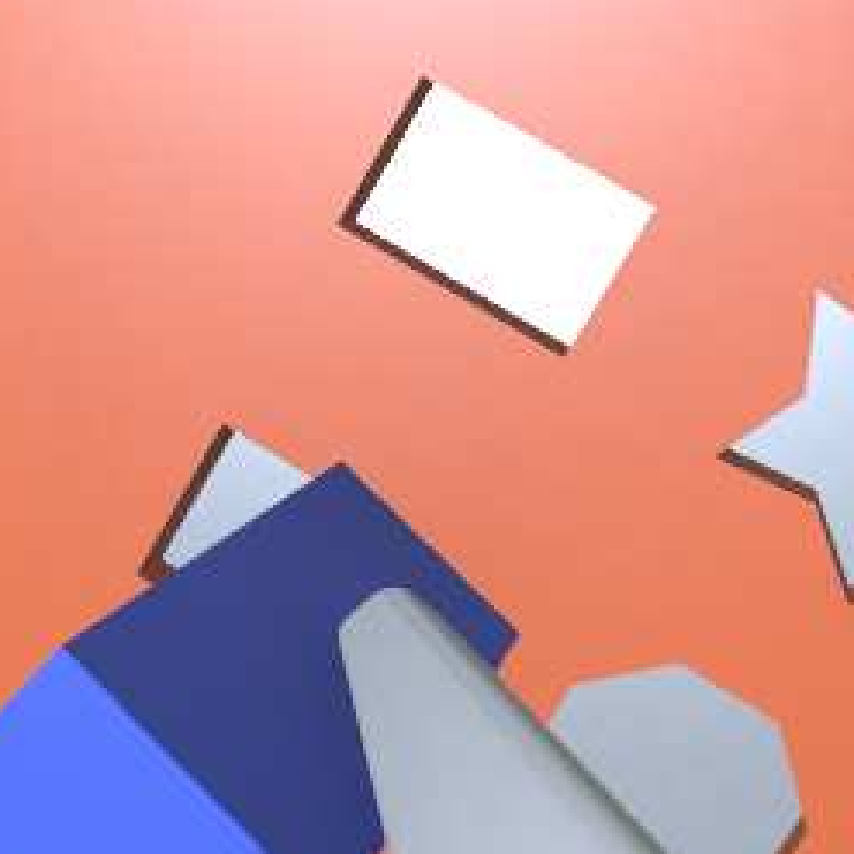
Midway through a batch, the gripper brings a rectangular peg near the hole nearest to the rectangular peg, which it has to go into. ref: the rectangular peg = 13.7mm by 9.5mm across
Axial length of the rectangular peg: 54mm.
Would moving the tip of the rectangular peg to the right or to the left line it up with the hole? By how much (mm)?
Left, 5 mm
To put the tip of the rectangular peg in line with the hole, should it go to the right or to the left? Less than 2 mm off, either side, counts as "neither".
Left
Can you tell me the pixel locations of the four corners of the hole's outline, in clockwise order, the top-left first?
[223, 423], [442, 559], [350, 711], [136, 574]
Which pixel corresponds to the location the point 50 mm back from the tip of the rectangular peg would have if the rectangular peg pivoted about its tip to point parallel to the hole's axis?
[139, 840]
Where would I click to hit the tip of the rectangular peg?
[372, 604]
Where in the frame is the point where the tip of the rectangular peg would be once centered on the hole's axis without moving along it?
[279, 572]
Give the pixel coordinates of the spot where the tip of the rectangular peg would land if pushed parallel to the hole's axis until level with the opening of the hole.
[379, 598]
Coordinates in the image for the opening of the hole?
[286, 566]
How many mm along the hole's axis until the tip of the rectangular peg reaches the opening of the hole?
2 mm
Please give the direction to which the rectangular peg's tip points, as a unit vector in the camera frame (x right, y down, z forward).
[0.31, -0.06, 0.95]
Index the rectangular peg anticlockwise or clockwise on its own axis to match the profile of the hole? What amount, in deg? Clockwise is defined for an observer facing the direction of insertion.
Anticlockwise, 13°
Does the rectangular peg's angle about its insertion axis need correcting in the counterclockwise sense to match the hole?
Yes.
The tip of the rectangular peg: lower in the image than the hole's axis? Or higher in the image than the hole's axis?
Lower
